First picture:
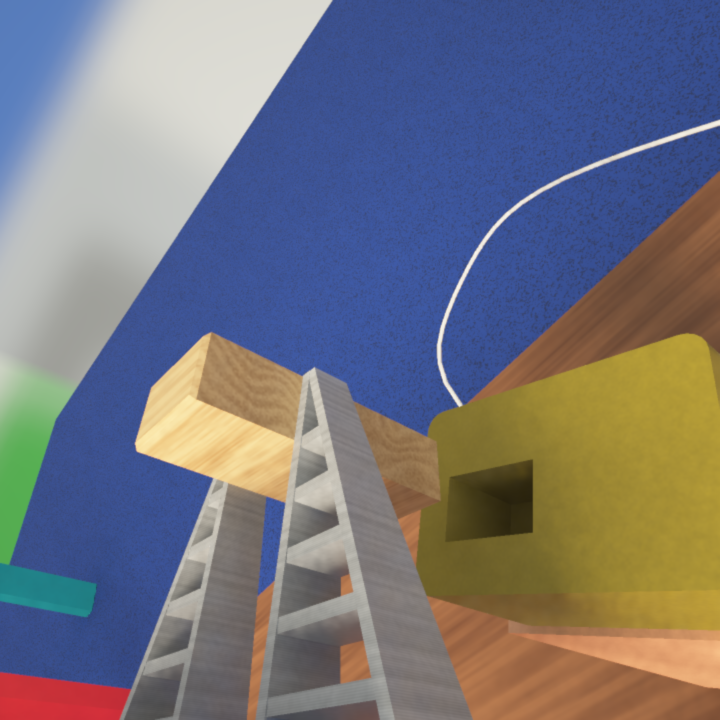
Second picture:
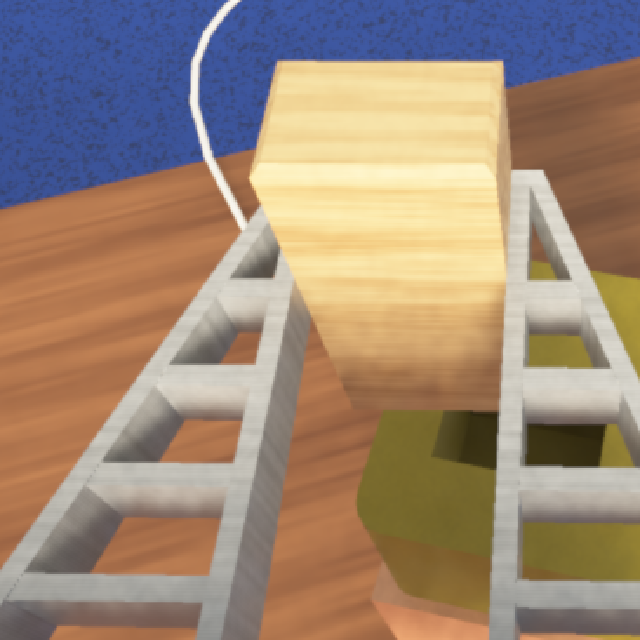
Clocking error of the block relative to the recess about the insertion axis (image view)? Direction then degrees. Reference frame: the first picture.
CCW 11 deg
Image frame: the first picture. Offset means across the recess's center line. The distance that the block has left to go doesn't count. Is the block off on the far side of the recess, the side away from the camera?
Yes
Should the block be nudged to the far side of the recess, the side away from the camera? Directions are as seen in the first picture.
No
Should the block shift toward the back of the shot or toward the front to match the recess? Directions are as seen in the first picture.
Toward the front
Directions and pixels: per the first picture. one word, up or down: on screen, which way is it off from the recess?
down
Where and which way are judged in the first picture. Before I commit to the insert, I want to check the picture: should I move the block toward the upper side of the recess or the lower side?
Move it toward the upper side in the picture.
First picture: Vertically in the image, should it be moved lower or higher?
Higher
